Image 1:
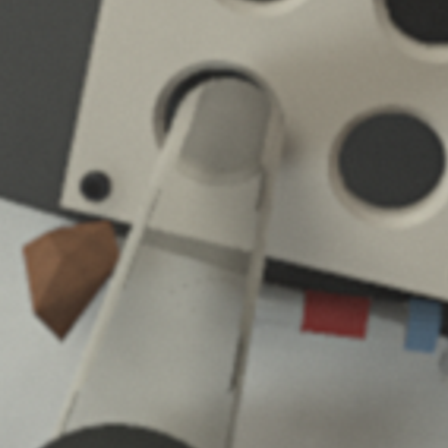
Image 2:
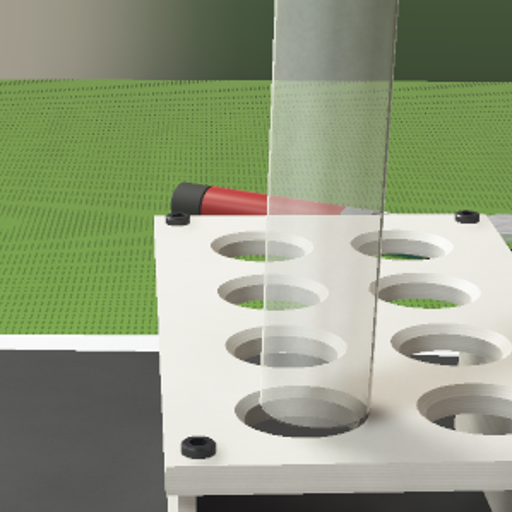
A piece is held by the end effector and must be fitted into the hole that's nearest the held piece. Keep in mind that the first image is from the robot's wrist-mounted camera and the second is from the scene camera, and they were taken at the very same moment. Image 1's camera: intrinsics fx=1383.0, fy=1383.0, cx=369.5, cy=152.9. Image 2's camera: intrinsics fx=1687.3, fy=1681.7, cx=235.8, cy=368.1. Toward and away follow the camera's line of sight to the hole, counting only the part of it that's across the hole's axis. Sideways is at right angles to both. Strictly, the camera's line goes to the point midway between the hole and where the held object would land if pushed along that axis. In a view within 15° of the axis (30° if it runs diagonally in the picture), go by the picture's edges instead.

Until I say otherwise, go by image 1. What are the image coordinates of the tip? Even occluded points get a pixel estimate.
[230, 129]
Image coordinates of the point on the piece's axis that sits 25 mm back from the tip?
[215, 182]
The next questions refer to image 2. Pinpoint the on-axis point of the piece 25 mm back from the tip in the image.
[321, 274]
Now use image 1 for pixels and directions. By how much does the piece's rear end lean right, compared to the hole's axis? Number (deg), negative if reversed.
+1
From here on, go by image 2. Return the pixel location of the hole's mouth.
[301, 410]
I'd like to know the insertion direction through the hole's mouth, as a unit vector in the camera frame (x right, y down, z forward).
[-0.01, 0.93, 0.37]
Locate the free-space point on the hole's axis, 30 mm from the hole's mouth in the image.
[305, 247]
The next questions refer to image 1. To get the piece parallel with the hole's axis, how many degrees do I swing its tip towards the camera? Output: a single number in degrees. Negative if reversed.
-3
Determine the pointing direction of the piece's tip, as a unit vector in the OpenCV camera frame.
[0.00, -0.36, 0.93]
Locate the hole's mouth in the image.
[218, 124]
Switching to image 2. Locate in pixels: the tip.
[314, 407]
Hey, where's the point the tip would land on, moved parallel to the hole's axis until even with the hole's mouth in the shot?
[314, 411]
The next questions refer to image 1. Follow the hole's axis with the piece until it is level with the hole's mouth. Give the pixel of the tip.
[230, 128]
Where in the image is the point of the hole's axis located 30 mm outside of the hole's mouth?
[198, 178]
